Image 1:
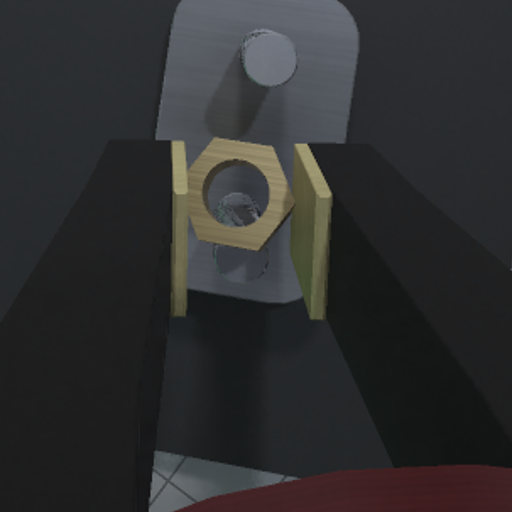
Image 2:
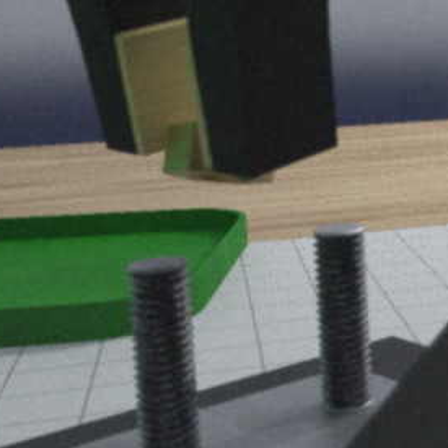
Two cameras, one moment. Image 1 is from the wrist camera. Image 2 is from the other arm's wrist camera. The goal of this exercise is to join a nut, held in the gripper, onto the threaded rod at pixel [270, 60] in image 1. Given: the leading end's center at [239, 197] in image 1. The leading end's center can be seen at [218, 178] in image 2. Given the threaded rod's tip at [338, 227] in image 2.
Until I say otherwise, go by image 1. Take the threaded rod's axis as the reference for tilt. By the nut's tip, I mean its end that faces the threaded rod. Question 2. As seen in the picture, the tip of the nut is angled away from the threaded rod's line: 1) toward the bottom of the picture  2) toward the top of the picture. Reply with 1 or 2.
1
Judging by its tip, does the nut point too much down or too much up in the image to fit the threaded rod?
down
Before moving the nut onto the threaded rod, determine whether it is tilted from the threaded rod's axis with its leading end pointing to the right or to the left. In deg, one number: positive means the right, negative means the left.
6
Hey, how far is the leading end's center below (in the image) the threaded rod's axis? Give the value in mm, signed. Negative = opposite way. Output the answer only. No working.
22
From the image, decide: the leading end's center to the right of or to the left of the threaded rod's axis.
left
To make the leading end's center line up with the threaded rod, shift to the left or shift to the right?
right
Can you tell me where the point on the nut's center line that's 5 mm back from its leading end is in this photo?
[237, 194]
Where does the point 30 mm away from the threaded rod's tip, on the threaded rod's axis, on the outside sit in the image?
[281, 70]
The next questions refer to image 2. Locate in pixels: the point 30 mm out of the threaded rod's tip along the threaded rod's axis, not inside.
[331, 69]
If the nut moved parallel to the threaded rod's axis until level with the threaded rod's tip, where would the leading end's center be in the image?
[222, 246]
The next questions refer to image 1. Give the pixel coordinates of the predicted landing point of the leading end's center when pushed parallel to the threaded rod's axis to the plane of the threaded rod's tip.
[238, 183]
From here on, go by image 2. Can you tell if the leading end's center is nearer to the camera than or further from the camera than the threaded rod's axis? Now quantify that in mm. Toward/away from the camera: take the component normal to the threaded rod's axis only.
9 mm nearer
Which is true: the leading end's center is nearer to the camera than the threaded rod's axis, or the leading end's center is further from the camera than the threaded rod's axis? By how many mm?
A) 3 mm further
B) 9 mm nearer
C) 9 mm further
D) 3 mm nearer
B
